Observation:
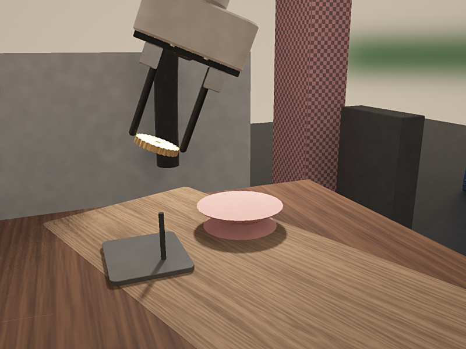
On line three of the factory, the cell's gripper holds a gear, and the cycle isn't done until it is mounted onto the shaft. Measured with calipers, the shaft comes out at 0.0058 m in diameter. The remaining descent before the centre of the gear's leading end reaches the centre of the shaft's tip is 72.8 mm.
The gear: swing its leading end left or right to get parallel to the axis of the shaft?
right
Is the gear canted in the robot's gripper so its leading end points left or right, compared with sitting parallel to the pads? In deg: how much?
Unclear from this view: somewhere between 13 deg left and 21 deg right. A closer look or another angle would help.
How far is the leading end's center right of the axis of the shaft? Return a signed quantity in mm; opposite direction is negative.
-1.5
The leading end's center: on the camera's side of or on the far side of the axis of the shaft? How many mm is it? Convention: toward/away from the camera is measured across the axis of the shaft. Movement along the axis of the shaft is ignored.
Can't tell exactly from this view: probably between 8.0 mm to the camera's side and 5.0 mm to the far side. A closer look or another angle would help.
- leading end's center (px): (155, 148)
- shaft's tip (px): (161, 213)
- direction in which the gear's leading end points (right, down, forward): [-0.35, 0.91, 0.20]
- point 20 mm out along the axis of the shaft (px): (160, 195)
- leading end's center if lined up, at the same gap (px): (157, 147)
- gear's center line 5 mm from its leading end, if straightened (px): (155, 143)
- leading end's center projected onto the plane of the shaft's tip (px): (159, 214)
